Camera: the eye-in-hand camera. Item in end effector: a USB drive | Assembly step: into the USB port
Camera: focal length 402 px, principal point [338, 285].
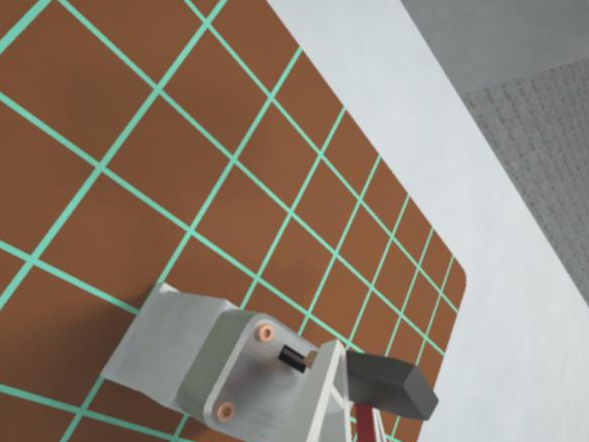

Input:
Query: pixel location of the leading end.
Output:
[317, 368]

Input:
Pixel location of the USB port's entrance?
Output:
[294, 359]

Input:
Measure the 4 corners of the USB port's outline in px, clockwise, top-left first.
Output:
[284, 343], [309, 359], [303, 374], [277, 358]

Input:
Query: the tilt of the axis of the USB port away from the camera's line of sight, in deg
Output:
42°

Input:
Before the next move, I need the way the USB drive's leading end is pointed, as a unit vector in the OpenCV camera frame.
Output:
[-0.65, 0.01, 0.76]

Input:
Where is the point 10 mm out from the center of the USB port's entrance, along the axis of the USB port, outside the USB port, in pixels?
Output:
[316, 365]

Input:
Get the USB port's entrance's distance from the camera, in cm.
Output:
12.8 cm

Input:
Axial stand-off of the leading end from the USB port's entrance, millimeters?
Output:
7.4 mm

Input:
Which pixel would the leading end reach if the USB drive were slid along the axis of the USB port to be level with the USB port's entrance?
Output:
[301, 364]

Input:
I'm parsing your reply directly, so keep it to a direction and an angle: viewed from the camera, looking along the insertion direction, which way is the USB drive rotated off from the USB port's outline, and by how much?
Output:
clockwise 18°

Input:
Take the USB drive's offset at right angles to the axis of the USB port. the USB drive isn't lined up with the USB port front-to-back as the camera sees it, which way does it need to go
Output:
forward, toward the camera

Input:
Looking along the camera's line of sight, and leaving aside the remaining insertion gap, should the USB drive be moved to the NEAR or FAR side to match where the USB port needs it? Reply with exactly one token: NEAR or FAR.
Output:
NEAR

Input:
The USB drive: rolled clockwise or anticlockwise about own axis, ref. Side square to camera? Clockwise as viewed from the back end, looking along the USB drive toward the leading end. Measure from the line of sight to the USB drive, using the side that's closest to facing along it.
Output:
Clockwise

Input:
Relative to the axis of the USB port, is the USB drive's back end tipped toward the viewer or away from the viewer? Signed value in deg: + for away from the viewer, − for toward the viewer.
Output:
-6

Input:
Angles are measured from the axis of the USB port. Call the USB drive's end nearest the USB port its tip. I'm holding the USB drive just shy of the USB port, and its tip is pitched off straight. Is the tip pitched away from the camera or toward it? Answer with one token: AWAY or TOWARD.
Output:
AWAY
